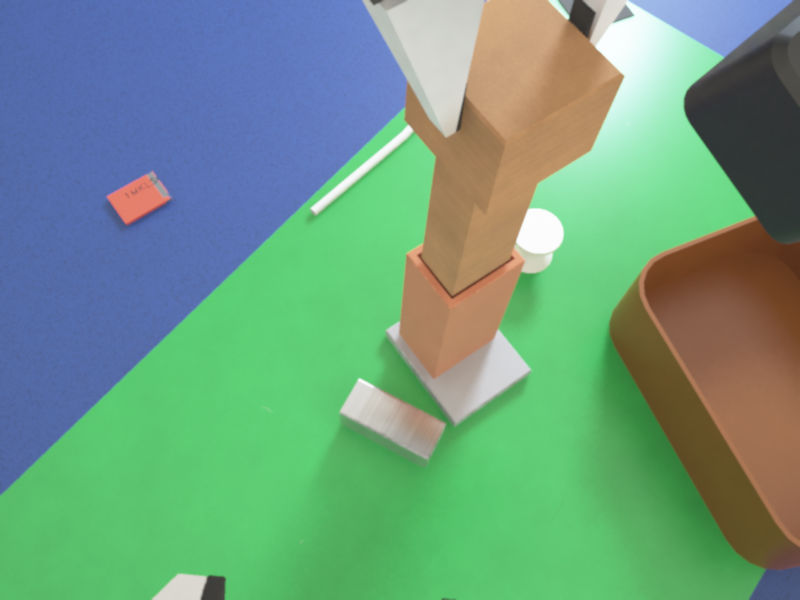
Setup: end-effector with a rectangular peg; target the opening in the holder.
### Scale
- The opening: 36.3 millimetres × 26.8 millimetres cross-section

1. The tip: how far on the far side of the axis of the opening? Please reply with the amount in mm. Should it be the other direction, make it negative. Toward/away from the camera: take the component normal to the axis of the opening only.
-1.6
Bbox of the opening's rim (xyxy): [416, 216, 515, 299]
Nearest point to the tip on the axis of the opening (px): [466, 255]
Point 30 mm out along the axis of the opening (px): [474, 223]
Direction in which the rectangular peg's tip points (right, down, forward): [-0.04, 0.41, 0.91]
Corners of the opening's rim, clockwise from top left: [416, 255], [479, 216], [515, 258], [451, 299]
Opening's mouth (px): [465, 256]
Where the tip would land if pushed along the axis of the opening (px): [465, 259]
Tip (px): [465, 258]
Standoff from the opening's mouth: 1.6 mm
